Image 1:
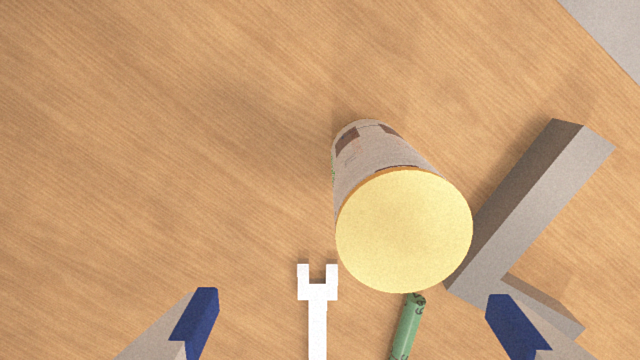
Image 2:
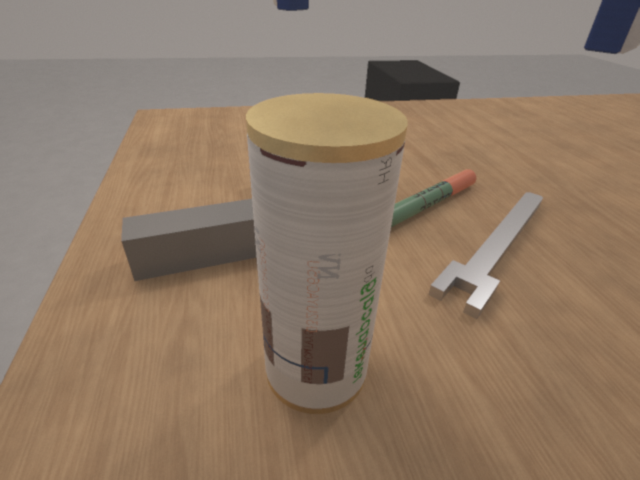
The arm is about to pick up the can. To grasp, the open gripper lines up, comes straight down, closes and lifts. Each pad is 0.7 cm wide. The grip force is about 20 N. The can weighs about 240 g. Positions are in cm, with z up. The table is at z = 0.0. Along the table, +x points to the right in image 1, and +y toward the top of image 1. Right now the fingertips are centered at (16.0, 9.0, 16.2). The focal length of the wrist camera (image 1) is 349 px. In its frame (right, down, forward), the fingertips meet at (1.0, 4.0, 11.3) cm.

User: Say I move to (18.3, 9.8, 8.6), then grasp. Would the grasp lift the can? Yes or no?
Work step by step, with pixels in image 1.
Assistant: Open fingertips: (303, 194) and (468, 198)
Their height above the table: 8.6 cm
Way in: clear.
The fingers overlap it by 4.8 cm from their tips.
Width at the pads: 5.2 cm
Once gripped, the pads press on it head-on.
Weight: about 240 g
Center of mass: (378, 181), 0.2 cm horizontally from the middle of where it's gripped
The pads can hold that.
Answer: Yes

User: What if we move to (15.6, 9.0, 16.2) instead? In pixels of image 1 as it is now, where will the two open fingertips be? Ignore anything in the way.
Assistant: (206, 299) and (472, 305)

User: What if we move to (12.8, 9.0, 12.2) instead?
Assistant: (172, 239) and (370, 244)

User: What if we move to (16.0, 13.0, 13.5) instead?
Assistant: (230, 159) and (470, 164)

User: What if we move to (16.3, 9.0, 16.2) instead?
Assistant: (230, 299) and (496, 306)

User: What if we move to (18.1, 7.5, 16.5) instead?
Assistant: (285, 344) and (549, 351)

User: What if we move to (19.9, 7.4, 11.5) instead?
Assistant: (336, 264) and (522, 269)
